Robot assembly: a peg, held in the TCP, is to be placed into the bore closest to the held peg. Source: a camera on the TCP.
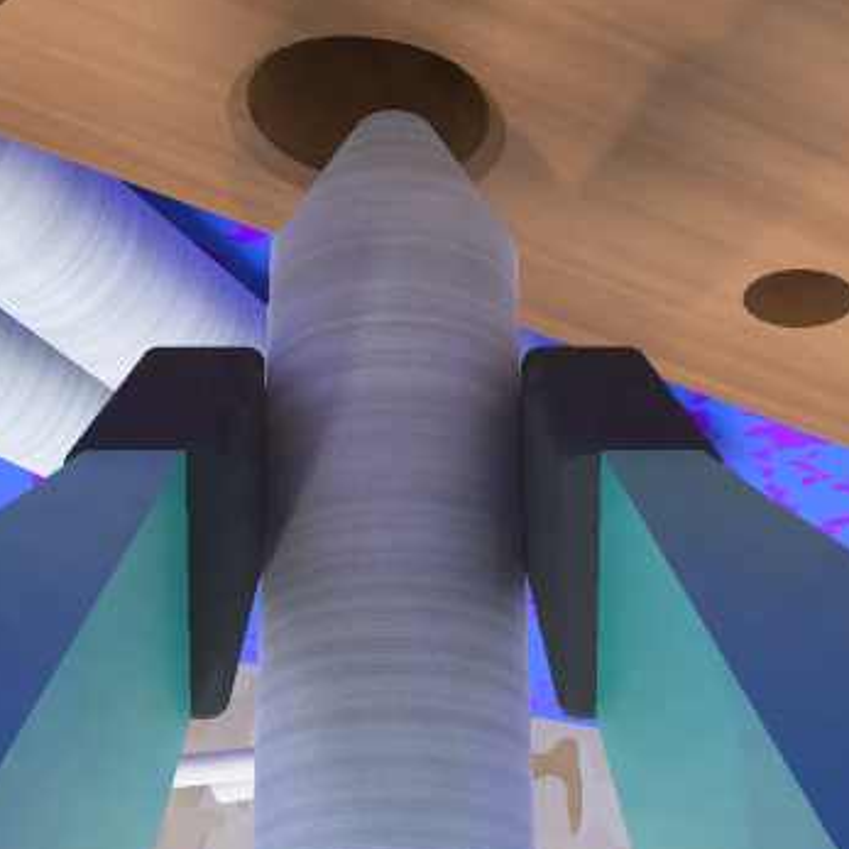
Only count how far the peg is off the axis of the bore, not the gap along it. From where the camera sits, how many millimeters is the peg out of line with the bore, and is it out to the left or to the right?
2.3 mm, to the right
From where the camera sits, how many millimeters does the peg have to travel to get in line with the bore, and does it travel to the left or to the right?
2.3 mm, to the left
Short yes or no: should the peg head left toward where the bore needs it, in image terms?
Yes
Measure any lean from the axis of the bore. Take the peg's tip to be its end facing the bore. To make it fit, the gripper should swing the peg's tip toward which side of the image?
Right
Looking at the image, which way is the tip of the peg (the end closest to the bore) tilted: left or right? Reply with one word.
left
